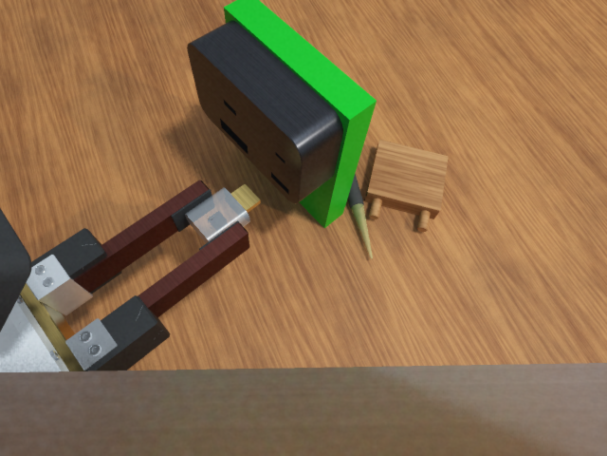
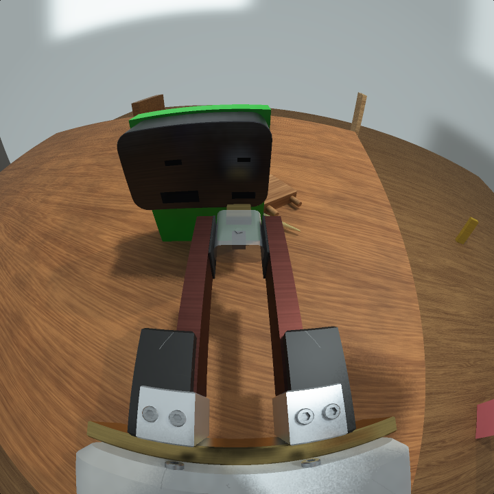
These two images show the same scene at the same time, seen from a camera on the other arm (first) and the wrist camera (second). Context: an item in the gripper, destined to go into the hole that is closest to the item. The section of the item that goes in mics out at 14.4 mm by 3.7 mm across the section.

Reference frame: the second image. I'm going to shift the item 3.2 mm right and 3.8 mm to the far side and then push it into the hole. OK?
Yes. It's already straight, so go ahead.
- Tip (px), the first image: (252, 193)
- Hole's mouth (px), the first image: (279, 183)
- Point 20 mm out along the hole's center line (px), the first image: (254, 201)
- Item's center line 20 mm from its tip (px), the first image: (225, 212)
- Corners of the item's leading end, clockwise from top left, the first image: (245, 184), (260, 199), (260, 202), (245, 187)
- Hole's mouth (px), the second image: (243, 195)
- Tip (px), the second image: (238, 206)
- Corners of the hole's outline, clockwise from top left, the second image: (231, 192), (255, 191), (255, 198), (231, 198)
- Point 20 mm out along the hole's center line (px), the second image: (244, 213)
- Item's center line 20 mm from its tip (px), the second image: (238, 228)
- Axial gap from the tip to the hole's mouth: 18.2 mm
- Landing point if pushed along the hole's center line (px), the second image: (238, 190)
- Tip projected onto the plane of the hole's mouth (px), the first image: (276, 176)
